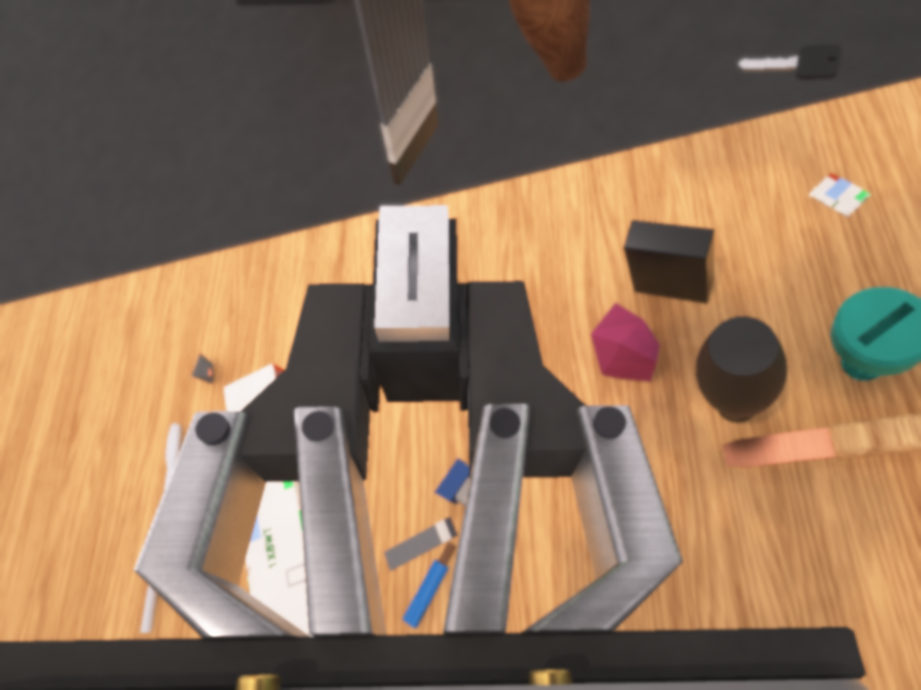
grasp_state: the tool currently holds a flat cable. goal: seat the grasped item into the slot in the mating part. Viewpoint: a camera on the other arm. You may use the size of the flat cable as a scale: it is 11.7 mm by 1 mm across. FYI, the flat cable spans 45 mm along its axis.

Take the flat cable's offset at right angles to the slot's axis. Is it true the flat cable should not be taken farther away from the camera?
Yes

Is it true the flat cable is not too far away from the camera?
No

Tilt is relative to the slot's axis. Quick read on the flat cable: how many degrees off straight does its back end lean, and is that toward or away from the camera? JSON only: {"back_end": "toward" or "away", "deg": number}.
{"back_end": "away", "deg": 5}

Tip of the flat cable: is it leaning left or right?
Right.

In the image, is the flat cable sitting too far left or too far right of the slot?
Right

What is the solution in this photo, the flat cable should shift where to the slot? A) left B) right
A

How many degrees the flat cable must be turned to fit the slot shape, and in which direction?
25° counterclockwise

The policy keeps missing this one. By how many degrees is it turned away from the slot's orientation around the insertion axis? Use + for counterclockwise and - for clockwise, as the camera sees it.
-25°

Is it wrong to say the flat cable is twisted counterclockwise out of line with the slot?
Yes
